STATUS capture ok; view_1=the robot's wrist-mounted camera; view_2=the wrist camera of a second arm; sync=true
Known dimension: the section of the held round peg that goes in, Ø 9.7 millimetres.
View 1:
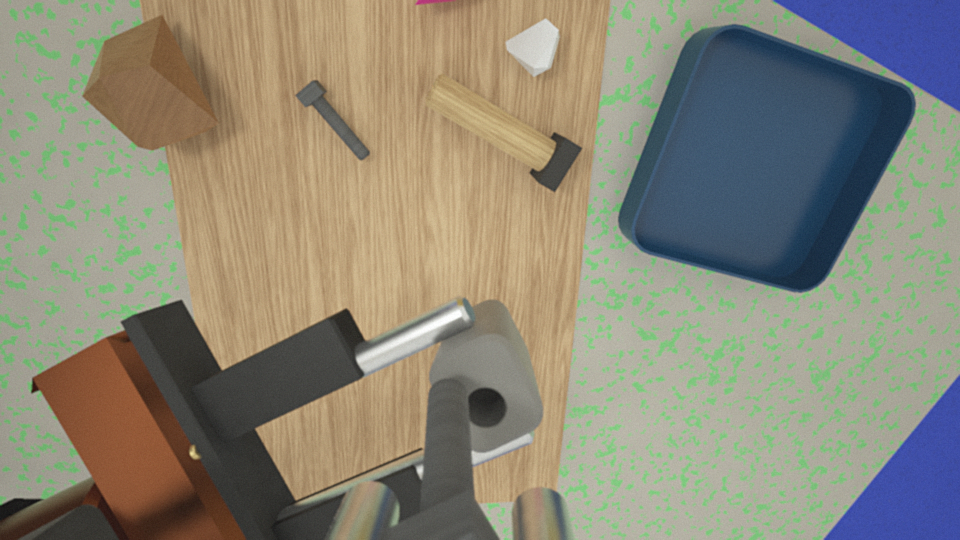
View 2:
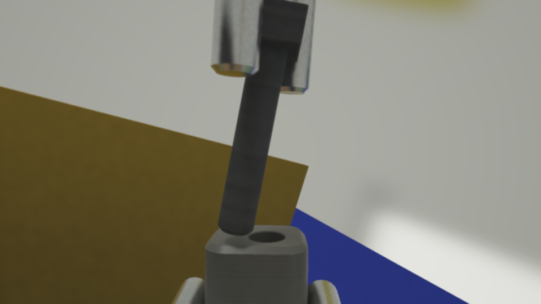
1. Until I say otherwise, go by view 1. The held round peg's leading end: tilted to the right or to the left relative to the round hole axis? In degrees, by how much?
Left, 6°

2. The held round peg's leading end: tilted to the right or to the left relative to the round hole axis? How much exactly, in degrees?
Left, 6°

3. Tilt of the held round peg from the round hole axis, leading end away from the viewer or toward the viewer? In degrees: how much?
Toward, 9°

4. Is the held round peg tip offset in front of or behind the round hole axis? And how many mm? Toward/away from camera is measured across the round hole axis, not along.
In front, 3.4 mm

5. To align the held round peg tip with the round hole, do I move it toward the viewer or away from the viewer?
Away
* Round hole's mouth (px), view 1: (485, 408)
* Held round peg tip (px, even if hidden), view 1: (447, 394)
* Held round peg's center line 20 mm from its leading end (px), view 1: (447, 440)
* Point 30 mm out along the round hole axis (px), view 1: (483, 462)
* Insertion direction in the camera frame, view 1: [0.02, -0.10, 0.99]
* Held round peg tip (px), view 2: (234, 230)
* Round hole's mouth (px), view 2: (266, 236)
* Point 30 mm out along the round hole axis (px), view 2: (267, 132)
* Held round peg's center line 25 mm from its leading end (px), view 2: (252, 139)
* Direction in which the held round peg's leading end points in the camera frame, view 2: [-0.19, 0.98, 0.03]
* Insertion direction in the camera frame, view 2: [-0.01, 1.00, 0.03]
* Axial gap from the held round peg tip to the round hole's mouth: 3.2 mm
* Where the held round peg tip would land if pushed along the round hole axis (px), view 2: (234, 242)
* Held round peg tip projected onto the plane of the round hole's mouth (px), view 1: (448, 389)
